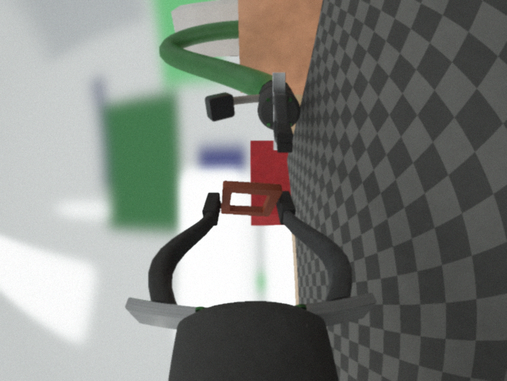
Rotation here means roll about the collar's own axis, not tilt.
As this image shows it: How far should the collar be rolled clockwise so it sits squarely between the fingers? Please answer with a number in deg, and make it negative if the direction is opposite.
-9
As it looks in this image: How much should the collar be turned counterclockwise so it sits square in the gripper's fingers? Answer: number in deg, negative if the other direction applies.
+9
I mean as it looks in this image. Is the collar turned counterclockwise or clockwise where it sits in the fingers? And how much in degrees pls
Clockwise, 9°
